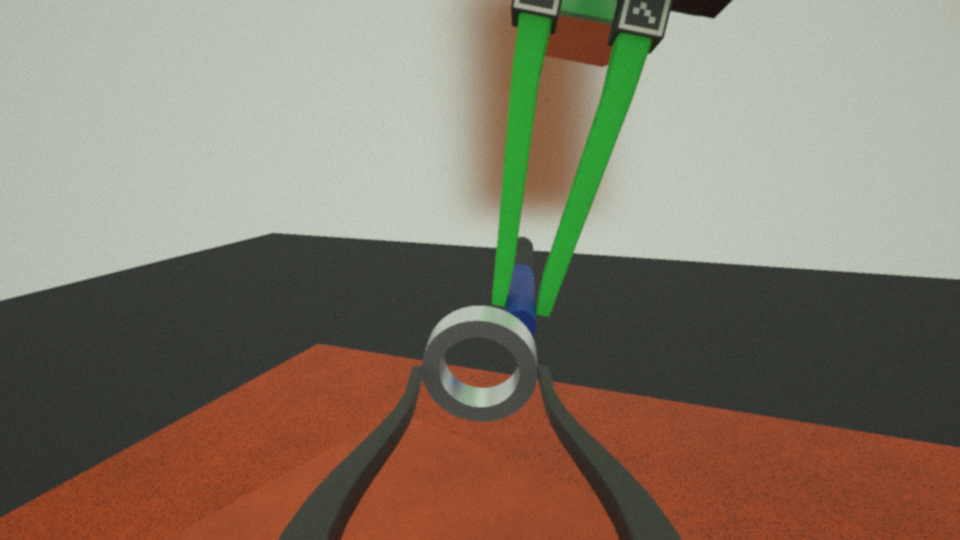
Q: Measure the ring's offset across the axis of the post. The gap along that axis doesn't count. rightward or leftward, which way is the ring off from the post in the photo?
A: leftward

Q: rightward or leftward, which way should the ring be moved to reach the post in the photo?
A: rightward

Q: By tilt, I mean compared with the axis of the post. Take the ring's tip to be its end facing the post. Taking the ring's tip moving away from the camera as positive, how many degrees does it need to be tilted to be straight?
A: 5°
